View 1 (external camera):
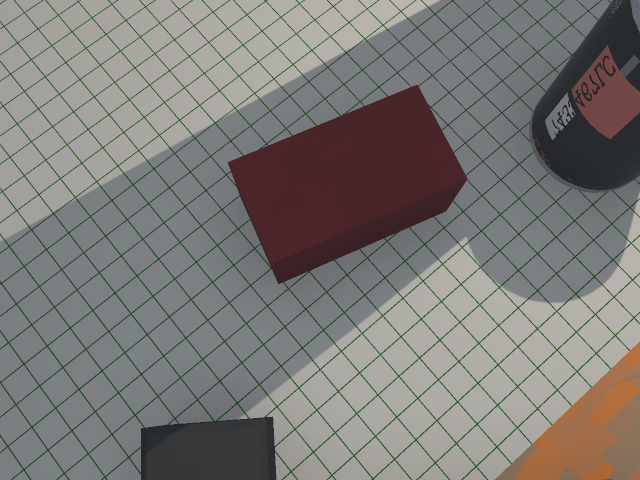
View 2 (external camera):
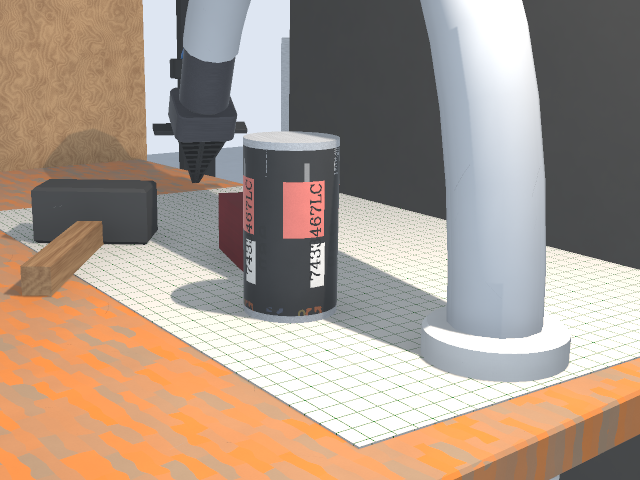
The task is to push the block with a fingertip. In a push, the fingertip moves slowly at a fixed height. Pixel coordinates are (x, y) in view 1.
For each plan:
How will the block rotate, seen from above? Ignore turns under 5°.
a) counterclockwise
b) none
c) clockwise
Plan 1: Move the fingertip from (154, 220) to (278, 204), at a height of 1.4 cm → b
